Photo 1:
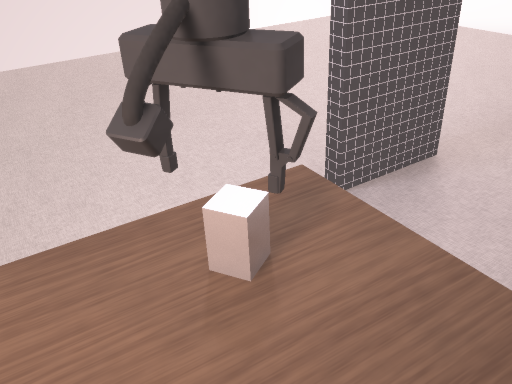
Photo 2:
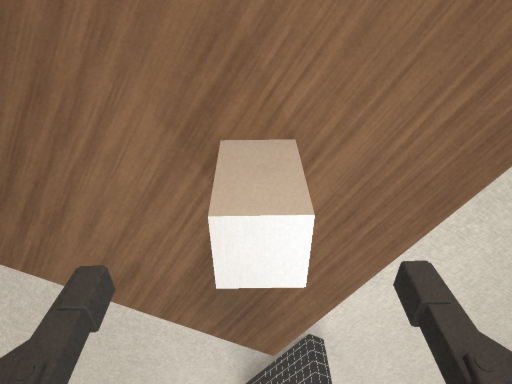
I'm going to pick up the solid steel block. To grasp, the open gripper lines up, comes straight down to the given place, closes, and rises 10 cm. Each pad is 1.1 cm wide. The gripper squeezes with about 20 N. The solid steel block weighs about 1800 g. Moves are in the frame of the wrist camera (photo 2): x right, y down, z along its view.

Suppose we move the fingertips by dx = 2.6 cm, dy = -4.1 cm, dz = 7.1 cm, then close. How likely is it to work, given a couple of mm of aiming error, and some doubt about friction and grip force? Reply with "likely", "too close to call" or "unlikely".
unlikely

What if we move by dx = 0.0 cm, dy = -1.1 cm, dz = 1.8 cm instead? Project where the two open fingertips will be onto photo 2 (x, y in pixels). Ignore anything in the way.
(131, 241) and (377, 237)

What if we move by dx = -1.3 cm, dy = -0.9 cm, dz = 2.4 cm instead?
(106, 242) and (343, 238)
